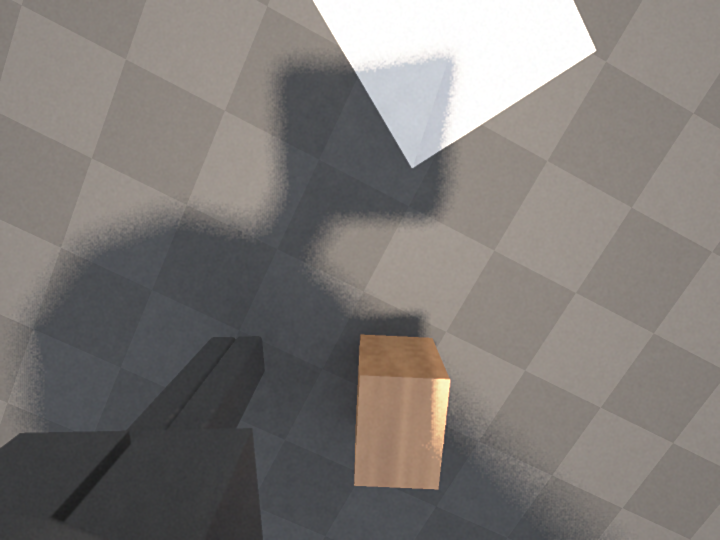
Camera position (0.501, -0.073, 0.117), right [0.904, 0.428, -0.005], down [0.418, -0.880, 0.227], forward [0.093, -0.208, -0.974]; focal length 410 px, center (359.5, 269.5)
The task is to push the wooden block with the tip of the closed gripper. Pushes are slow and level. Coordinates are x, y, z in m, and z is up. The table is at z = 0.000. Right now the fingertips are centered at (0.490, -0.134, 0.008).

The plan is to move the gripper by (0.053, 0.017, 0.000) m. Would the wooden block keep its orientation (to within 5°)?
No

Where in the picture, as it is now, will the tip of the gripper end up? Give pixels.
(431, 378)

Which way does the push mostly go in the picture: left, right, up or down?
right

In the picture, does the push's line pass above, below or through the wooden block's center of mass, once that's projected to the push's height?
Above it
